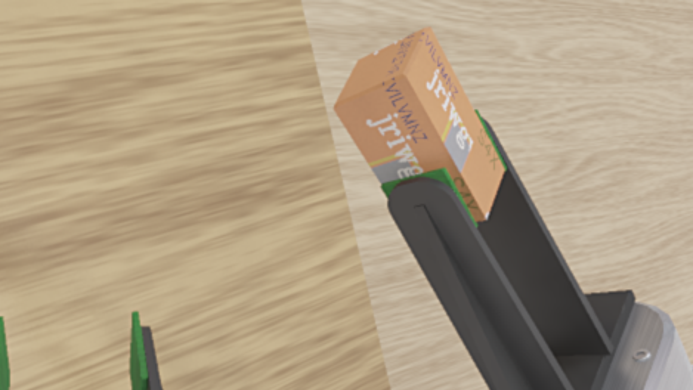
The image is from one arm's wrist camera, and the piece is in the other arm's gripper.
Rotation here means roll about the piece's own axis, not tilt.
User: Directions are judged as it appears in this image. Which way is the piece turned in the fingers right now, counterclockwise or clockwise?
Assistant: counterclockwise
